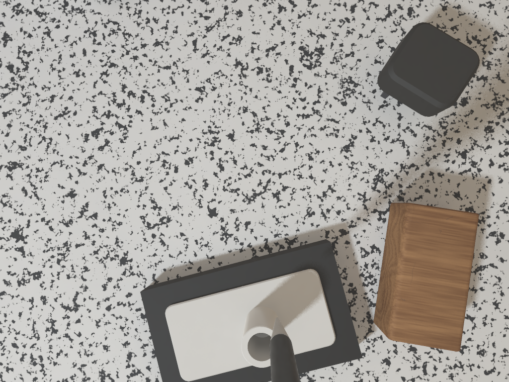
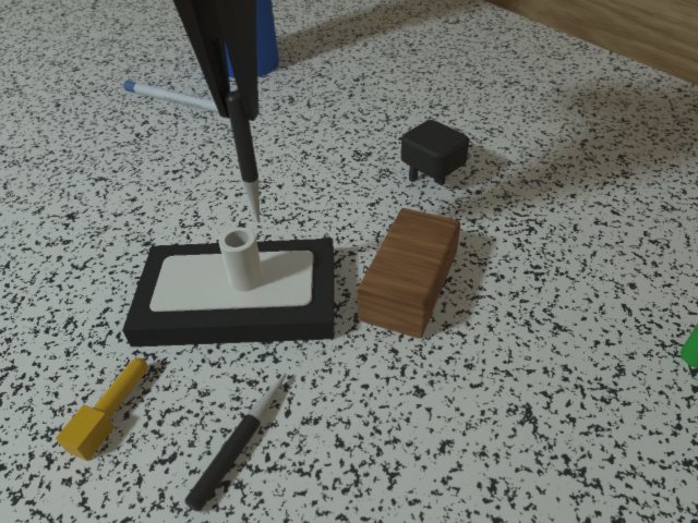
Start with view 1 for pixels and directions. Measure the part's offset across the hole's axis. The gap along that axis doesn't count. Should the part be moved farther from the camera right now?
Yes
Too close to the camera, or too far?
Too close.
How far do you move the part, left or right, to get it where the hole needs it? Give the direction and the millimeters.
8.2 mm left
